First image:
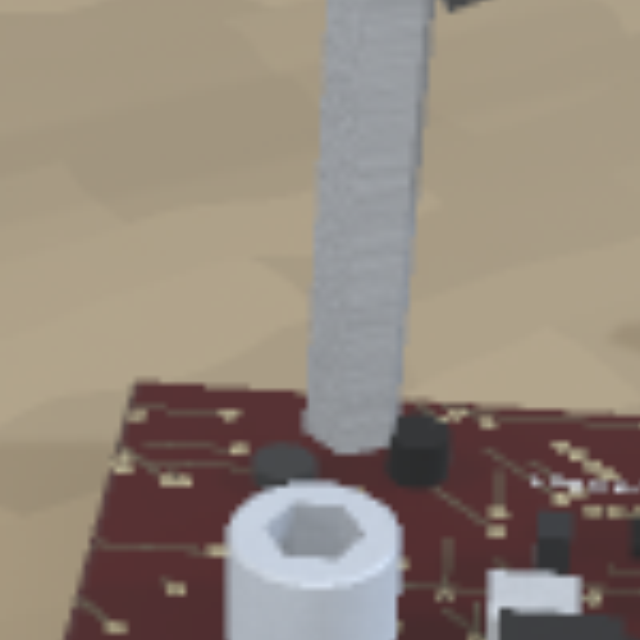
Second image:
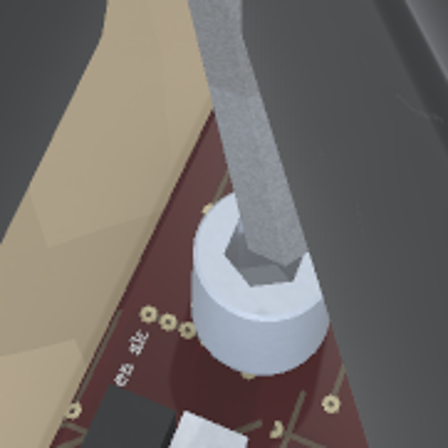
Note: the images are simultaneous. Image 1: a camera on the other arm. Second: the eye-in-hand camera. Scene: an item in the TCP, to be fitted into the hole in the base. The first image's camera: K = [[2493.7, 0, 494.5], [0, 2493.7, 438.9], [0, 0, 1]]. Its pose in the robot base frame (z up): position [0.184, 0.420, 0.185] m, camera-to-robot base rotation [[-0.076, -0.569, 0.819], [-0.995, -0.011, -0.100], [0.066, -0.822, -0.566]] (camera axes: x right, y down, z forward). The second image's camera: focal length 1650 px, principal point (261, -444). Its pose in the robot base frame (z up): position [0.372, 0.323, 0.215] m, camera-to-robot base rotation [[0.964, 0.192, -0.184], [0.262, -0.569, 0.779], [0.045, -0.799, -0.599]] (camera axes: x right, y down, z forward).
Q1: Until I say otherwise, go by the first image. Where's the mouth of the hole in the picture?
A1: (314, 530)
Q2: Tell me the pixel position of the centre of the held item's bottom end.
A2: (351, 426)
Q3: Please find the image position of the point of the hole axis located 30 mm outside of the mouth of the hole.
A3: (324, 224)
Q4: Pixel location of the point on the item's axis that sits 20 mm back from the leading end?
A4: (364, 245)
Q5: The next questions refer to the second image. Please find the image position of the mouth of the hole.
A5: (266, 249)
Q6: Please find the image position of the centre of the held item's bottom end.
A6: (285, 229)
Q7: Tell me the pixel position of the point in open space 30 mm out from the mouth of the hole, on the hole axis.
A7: (281, 68)
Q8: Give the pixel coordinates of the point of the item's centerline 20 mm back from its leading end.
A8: (256, 100)
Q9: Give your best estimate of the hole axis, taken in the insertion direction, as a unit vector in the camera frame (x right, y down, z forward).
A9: [-0.05, 0.80, 0.60]
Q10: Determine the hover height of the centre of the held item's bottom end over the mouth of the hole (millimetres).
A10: 9
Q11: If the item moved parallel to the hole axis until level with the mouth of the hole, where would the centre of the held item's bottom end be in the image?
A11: (280, 281)
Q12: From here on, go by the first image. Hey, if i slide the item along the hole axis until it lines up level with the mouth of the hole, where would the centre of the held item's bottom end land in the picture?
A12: (348, 515)
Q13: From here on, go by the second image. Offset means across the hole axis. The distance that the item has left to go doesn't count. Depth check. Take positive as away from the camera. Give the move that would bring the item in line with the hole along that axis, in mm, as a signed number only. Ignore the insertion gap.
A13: +3
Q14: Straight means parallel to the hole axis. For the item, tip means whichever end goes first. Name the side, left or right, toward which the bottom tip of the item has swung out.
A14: right
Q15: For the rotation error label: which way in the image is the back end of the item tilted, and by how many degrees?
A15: Left, 11°
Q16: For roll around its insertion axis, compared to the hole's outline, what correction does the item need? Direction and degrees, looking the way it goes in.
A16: Clockwise 21°
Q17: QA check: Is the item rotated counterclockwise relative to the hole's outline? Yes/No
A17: Yes
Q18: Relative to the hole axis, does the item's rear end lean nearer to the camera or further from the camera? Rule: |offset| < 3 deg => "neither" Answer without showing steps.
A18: neither
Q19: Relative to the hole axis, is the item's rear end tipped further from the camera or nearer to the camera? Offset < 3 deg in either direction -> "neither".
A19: neither
